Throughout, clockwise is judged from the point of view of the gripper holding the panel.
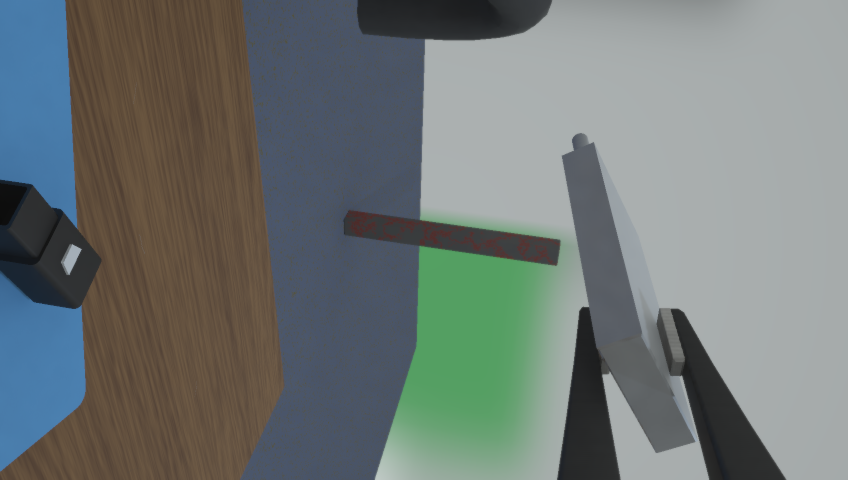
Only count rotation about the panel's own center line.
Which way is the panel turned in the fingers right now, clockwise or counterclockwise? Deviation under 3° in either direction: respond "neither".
Counterclockwise
